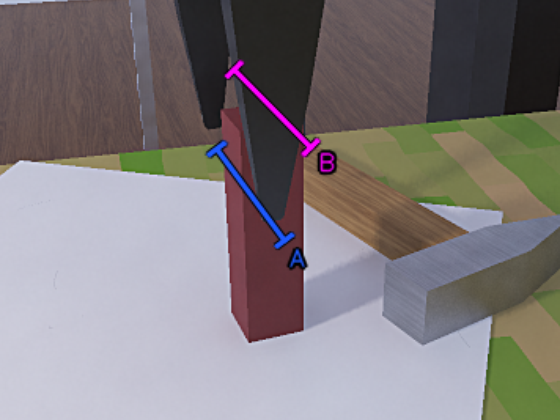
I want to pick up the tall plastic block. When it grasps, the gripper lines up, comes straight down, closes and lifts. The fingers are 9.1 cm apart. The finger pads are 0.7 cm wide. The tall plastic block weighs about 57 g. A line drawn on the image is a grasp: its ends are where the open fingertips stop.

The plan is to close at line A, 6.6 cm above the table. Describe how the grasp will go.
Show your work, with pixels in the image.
Open fingertips: (216, 148) and (284, 240)
Way in: clear.
The fingers overlap it by 3.1 cm from their tips.
Width at the pads: 2.5 cm
Once gripped, the pads press on it head-on.
Weight: about 57 g
Center of mass: (264, 225), 0.7 cm horizontally from the middle of where it's gripped
The pads can hold that.
Answer: It's held firmly, and lifts cleanly.
